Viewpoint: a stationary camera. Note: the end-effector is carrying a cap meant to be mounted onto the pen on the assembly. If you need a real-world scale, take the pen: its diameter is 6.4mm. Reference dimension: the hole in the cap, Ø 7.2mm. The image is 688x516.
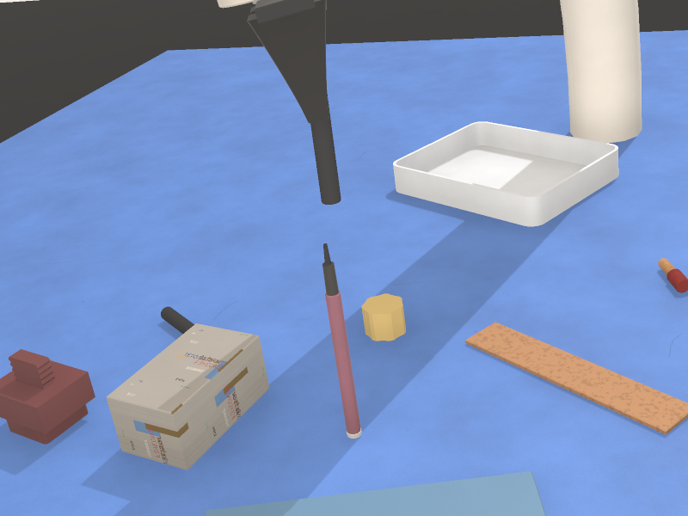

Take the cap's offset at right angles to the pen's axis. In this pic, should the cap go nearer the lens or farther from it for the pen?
Nearer
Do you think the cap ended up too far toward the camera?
No
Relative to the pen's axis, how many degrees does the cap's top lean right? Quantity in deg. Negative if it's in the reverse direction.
1
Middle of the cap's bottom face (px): (331, 201)
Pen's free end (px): (325, 244)
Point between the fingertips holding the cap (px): (318, 117)
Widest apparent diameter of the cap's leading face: 20 px
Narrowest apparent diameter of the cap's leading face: 7 px
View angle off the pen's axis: 65°
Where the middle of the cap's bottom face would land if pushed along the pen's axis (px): (336, 238)
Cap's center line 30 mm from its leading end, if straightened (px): (322, 141)
